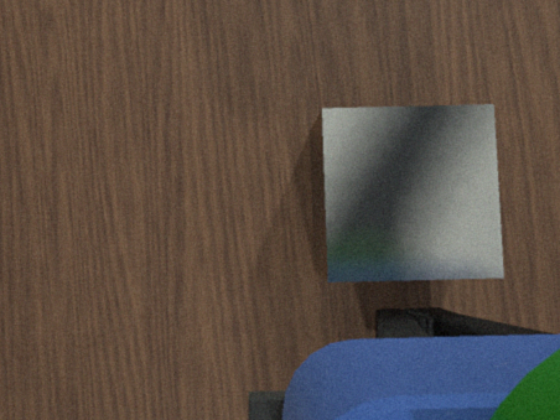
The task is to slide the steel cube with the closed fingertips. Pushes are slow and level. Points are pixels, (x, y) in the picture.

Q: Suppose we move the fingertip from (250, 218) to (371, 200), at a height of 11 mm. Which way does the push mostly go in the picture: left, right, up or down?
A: right

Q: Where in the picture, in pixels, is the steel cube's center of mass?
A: (394, 195)

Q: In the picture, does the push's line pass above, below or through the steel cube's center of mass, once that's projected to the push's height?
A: Through it

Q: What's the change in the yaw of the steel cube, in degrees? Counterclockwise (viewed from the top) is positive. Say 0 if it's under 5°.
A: 0
